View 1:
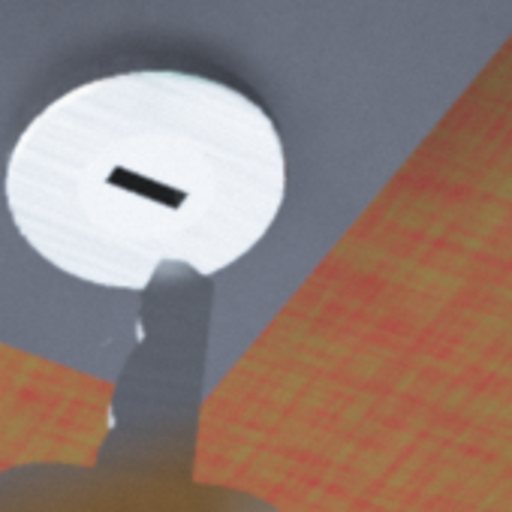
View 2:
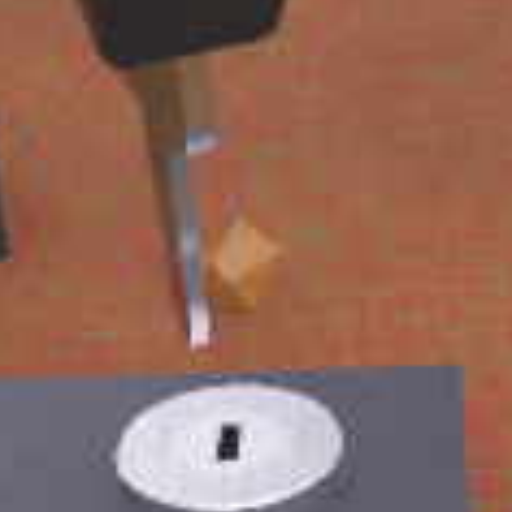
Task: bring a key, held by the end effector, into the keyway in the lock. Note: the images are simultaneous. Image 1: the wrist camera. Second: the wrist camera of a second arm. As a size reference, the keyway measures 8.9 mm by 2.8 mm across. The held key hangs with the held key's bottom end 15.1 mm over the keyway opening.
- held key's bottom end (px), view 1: (172, 267)
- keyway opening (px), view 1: (146, 187)
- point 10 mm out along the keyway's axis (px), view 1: (154, 250)
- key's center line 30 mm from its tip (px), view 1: (142, 478)
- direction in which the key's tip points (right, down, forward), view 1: [0.21, -0.57, 0.80]
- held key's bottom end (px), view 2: (196, 337)
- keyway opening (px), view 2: (228, 442)
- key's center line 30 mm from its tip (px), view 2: (163, 120)
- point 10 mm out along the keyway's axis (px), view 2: (221, 373)
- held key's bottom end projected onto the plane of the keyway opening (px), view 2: (208, 442)
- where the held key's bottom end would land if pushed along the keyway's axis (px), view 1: (159, 170)
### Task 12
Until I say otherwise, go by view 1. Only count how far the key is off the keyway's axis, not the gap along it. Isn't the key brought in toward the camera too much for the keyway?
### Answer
Yes
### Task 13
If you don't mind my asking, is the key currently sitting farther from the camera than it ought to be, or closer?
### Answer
closer
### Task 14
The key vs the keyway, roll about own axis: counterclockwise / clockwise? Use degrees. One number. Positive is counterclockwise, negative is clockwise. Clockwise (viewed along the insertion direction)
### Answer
25.4
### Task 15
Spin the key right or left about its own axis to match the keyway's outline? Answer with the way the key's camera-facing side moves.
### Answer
right
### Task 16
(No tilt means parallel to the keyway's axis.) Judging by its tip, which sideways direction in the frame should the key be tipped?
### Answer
Left
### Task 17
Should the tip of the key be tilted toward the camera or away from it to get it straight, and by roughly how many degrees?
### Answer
Toward the camera, 6.2°
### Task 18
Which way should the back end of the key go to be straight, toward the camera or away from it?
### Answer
Away from the camera, by 6.2°.
